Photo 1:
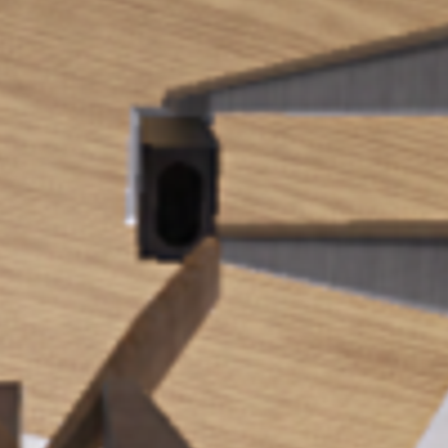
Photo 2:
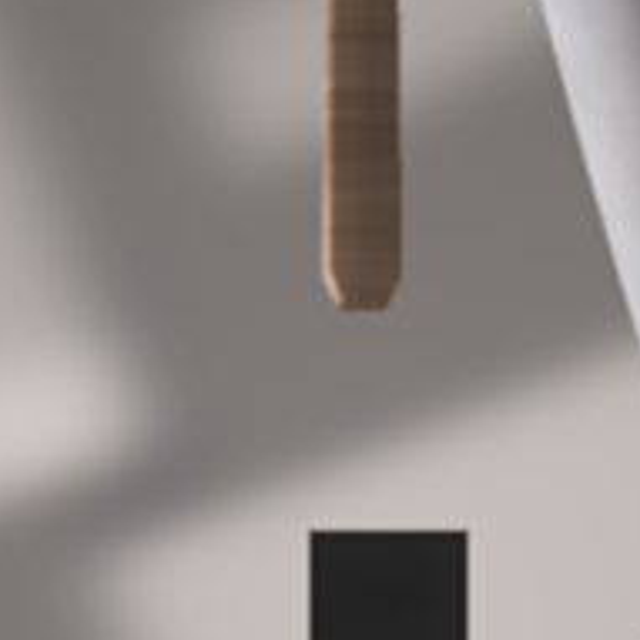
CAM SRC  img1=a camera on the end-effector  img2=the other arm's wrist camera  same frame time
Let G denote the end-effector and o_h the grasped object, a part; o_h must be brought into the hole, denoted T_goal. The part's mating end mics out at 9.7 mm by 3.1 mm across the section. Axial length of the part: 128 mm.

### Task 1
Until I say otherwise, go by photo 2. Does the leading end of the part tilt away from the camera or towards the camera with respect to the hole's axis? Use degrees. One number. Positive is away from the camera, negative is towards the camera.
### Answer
-14
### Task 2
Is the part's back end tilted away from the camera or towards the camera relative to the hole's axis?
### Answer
away
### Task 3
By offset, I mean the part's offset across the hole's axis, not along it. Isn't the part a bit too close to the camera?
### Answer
Yes
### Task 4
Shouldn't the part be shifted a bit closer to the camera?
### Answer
No
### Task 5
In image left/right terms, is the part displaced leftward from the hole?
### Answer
Yes
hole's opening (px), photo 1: (179, 205)
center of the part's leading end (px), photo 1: (215, 265)
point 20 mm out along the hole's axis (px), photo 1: (185, 232)
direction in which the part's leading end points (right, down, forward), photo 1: [0.30, -0.20, 0.93]
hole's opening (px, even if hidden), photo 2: (388, 532)
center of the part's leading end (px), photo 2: (362, 307)
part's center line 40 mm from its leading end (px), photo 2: (362, 25)
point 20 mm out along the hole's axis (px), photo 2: (388, 371)
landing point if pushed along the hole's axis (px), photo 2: (362, 530)
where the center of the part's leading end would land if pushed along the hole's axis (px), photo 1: (203, 225)
